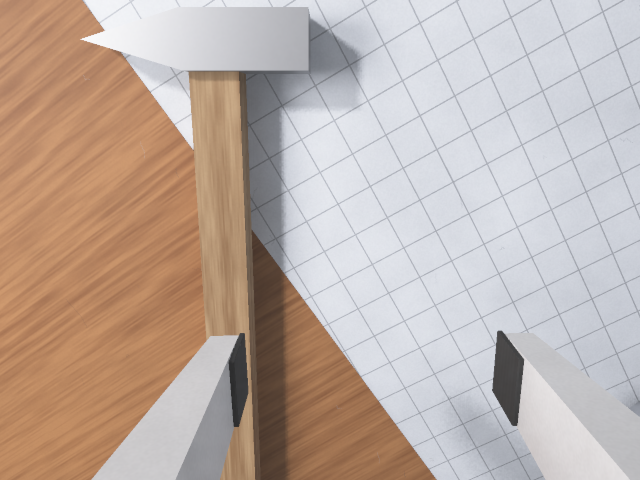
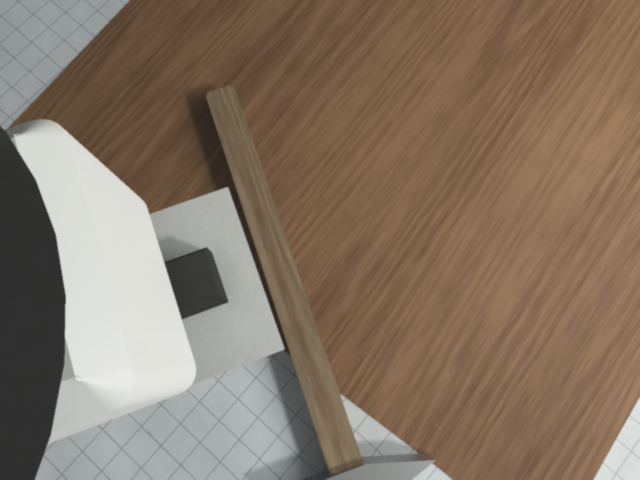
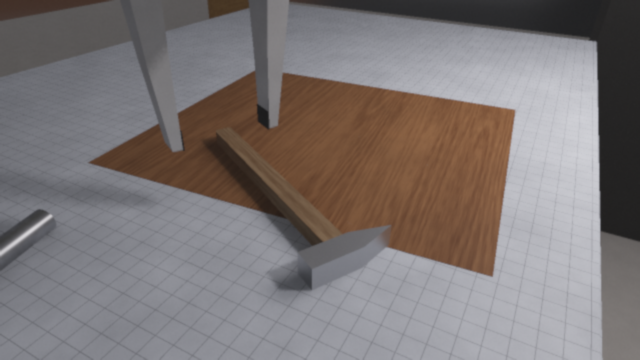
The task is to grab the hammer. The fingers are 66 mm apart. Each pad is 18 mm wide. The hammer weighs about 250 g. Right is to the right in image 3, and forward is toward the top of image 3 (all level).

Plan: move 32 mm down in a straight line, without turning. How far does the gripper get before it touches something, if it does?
All the way
